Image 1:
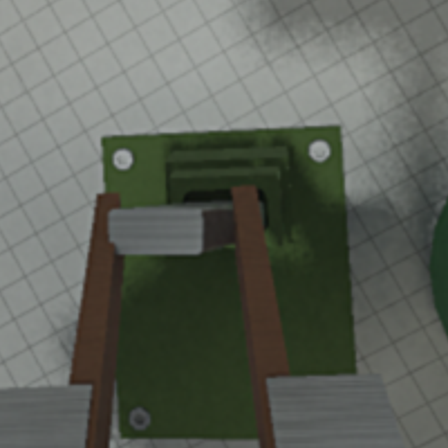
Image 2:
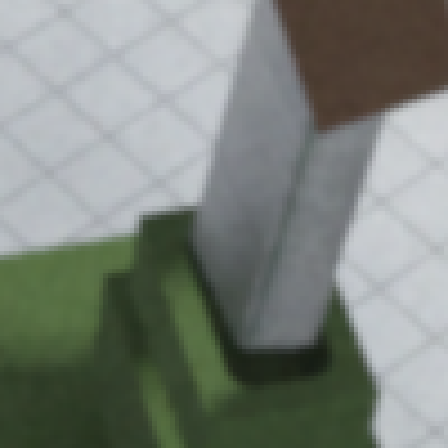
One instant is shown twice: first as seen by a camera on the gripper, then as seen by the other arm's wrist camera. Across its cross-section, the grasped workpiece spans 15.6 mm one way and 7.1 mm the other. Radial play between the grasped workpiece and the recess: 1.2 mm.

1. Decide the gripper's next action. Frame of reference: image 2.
Tilt the grasped workpiece's tail end 5° to the left and 12° toward the viewer, pivoting on its tip. Move the grasped workpiece 0.0009 m away from the viewer. Then push it straight in.

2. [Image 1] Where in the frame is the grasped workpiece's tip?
x=227, y=219

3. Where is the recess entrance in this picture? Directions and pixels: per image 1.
x=225, y=211

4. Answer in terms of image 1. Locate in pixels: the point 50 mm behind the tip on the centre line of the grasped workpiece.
x=157, y=231

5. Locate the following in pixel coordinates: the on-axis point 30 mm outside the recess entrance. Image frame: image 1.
x=216, y=244

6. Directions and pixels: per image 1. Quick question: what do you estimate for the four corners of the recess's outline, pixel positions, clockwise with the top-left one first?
x=182, y=190, x=266, y=187, x=269, y=232, x=185, y=235

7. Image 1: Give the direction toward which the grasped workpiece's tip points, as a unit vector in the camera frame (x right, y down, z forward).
[0.31, 0.16, 0.94]

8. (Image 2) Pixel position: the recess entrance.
x=257, y=302

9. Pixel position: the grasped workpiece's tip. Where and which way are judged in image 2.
x=251, y=287

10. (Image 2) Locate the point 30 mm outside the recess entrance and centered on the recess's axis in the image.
x=296, y=70

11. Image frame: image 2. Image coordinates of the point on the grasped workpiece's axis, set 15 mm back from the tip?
x=291, y=152

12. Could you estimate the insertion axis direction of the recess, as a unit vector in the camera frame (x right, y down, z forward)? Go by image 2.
[0.00, 0.59, 0.81]

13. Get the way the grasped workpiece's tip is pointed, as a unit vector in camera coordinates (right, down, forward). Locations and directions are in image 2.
[-0.13, 0.72, 0.68]

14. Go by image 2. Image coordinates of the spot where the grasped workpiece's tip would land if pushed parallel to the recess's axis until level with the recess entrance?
x=248, y=308

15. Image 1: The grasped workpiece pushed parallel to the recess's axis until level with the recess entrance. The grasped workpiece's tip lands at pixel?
x=228, y=216
